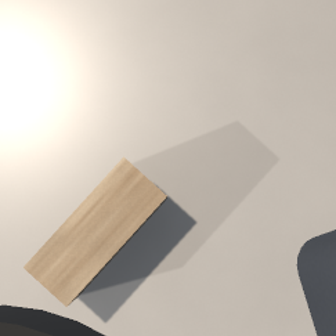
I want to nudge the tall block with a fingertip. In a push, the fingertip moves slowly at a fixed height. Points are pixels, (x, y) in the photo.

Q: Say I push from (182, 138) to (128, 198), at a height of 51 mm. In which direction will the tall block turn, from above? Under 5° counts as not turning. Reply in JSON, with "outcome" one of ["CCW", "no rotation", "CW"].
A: {"outcome": "no rotation"}
